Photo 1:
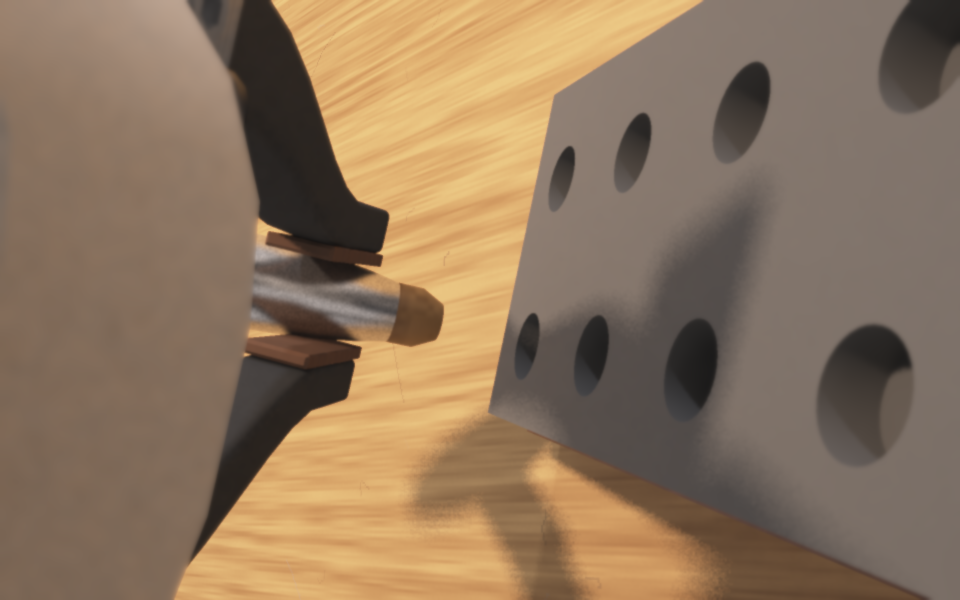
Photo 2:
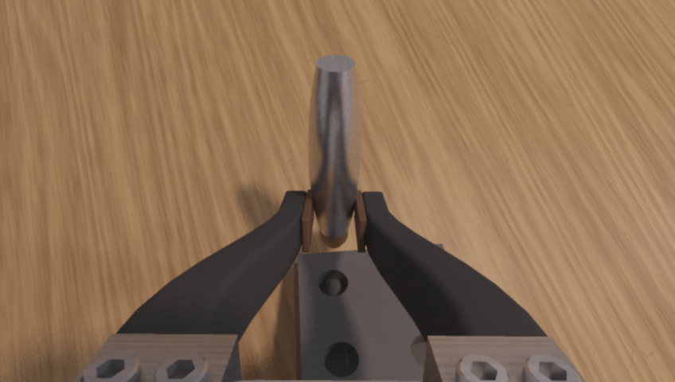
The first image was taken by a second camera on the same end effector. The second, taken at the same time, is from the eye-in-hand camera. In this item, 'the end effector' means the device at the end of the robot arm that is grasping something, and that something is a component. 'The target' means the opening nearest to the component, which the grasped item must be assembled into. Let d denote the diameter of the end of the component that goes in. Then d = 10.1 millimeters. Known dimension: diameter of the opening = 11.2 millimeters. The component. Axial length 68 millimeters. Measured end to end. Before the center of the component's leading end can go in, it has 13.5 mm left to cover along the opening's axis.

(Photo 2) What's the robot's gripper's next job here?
Move the component 9 mm toward the viewer. Then push it straight in.
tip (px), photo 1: (438, 322)
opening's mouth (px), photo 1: (526, 346)
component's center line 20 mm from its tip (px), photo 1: (321, 296)
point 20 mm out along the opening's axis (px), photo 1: (409, 320)
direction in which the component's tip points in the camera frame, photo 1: [0.94, 0.21, 0.25]
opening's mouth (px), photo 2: (333, 282)
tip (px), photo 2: (333, 241)
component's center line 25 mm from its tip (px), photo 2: (334, 191)
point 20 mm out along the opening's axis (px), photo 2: (333, 249)
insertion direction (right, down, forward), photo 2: [-0.01, 0.72, 0.69]
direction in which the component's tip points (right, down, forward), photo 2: [-0.01, 0.72, 0.69]
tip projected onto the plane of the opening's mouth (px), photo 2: (333, 263)
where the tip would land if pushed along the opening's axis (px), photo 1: (512, 338)
